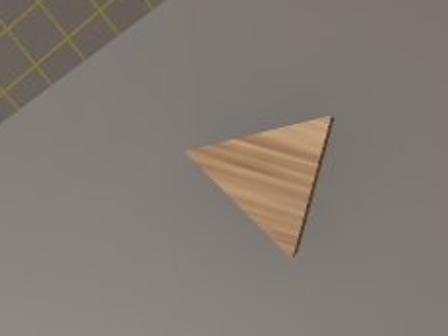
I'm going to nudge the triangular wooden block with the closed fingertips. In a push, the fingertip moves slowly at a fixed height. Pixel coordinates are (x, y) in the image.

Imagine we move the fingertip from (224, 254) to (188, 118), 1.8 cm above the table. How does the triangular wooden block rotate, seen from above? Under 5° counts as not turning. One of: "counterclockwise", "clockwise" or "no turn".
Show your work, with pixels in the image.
In the image, it goes mostly up.
The center of mass is at (273, 175).
The push's line passes left of the center of mass.
Pushing up, left of the center of mass, turns it clockwise.
Answer: clockwise
